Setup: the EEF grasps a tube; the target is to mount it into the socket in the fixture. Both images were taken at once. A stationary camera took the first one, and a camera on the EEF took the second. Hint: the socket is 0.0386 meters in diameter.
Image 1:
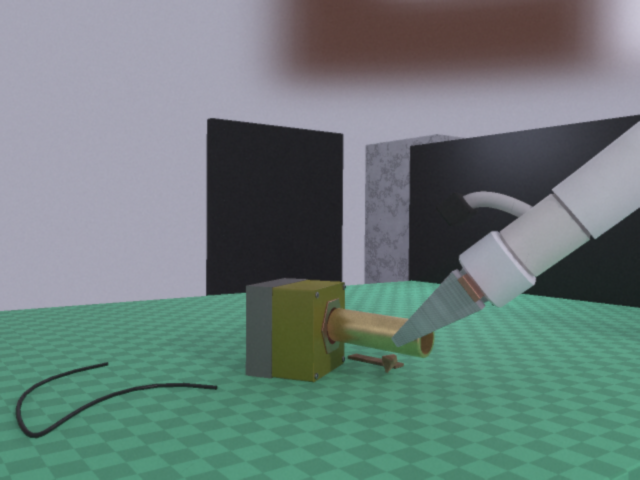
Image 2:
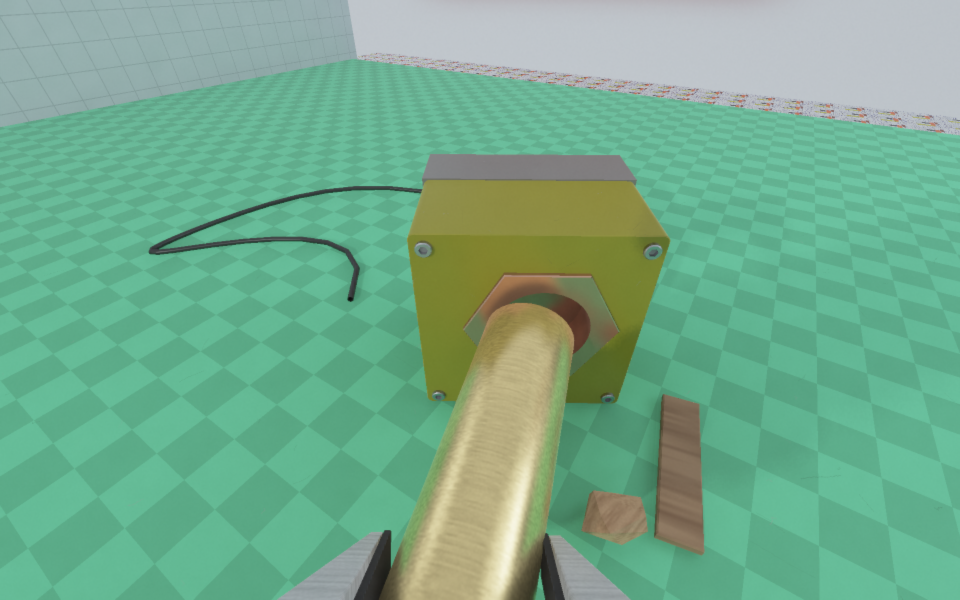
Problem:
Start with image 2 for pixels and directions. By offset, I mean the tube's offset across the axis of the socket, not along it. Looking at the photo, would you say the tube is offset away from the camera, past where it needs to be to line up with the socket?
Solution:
No
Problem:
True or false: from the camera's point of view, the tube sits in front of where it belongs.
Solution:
True
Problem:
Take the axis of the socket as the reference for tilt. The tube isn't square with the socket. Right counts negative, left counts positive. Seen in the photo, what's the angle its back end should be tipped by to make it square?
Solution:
-14.9°
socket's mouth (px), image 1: (333, 325)
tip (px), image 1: (337, 324)
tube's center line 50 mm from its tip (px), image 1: (378, 331)
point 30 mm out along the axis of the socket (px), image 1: (360, 327)
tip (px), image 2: (529, 337)
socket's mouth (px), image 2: (541, 331)
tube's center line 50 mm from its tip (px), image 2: (496, 457)
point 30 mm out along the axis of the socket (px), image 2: (549, 392)
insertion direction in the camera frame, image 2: [0.02, -0.62, 0.78]
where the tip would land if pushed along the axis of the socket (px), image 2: (527, 326)
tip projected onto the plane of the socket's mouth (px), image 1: (331, 324)
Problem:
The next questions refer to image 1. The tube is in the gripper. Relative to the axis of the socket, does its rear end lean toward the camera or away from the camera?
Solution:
toward
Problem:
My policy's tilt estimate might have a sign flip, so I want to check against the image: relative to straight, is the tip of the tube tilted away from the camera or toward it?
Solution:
The tip is tilted away from the camera.
